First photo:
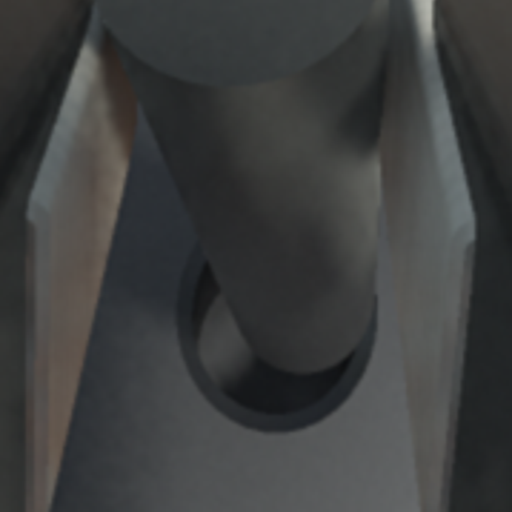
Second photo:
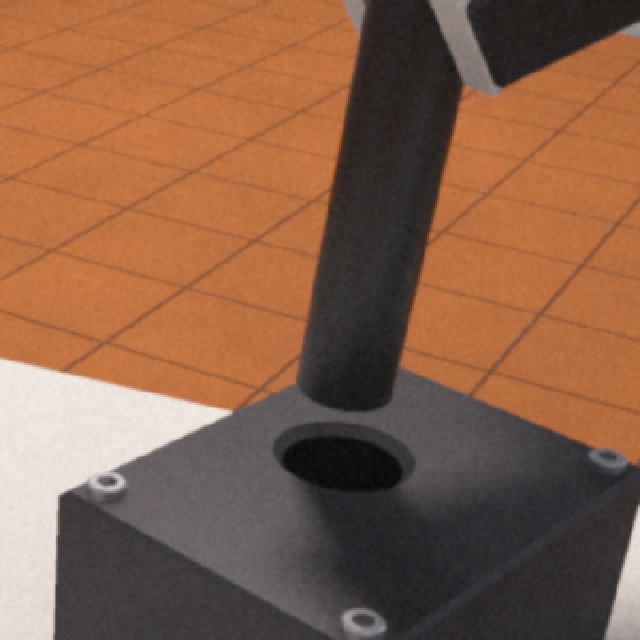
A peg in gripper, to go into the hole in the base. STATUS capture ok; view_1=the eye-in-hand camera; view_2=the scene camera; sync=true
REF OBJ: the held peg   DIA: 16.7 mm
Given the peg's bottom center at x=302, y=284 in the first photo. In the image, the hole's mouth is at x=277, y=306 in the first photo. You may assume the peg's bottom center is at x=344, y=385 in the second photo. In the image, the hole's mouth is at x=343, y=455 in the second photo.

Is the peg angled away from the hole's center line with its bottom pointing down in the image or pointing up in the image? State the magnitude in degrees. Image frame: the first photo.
0°
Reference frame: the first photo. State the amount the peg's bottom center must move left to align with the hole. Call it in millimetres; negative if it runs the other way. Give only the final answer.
+2
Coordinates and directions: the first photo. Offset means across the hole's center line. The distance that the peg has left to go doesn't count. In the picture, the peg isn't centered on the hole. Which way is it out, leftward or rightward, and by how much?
Rightward, 2 mm
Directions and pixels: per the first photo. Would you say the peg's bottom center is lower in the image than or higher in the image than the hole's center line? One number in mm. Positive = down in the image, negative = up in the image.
0
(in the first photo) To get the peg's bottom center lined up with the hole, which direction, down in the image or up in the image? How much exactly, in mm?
0 mm
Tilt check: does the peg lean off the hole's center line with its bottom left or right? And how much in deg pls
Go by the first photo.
Right, 5°
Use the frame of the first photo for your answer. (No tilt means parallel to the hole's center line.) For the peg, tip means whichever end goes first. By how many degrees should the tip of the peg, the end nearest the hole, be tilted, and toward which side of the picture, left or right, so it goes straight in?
5° to the left
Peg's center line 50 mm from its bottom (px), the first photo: x=275, y=137
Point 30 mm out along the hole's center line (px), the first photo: x=287, y=244
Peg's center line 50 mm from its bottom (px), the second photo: x=402, y=106
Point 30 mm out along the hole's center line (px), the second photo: x=367, y=295
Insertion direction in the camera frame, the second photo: [-0.06, 0.87, 0.49]
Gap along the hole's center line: 12 mm
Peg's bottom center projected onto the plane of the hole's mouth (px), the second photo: x=335, y=449
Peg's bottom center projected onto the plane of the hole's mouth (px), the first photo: x=297, y=306
